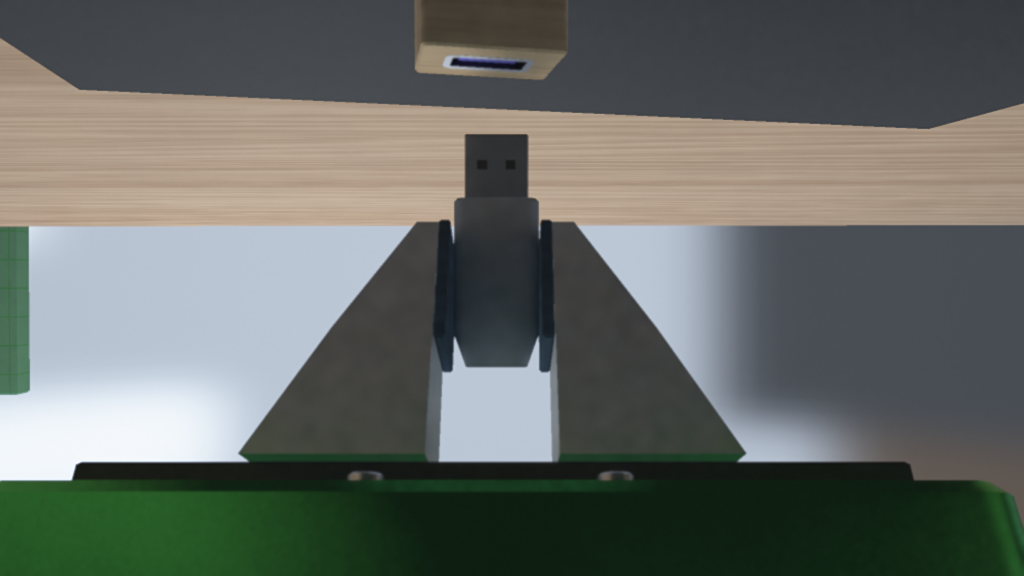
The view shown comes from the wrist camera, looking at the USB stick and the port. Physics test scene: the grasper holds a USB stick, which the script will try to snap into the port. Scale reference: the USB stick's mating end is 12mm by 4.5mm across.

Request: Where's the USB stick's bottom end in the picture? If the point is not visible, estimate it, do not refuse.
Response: (496, 136)
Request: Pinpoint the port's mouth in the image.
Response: (488, 63)
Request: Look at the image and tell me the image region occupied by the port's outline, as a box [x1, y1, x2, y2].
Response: [449, 56, 527, 70]
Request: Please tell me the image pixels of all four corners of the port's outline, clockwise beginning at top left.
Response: (452, 56), (527, 61), (521, 70), (449, 65)
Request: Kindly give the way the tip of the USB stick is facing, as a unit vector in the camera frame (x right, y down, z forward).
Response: [0.00, -1.00, -0.01]
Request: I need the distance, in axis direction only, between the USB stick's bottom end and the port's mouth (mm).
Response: 9 mm
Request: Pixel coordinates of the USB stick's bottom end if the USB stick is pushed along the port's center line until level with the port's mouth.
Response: (496, 89)
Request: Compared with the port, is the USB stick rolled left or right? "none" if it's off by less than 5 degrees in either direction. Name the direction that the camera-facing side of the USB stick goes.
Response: Left
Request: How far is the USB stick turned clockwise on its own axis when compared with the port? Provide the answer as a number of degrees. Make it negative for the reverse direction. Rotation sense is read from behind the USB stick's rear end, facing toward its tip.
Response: -12
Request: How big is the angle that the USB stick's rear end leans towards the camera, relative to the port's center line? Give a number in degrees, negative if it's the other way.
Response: 0
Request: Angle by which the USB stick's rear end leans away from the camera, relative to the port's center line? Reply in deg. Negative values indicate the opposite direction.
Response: 0
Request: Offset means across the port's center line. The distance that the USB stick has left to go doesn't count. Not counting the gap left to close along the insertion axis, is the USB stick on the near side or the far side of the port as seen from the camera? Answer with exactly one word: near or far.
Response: far
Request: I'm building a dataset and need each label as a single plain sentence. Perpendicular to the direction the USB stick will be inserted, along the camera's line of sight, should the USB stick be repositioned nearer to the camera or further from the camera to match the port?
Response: It should be repositioned nearer to the camera.
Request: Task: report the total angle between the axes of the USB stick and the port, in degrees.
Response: 0 degrees
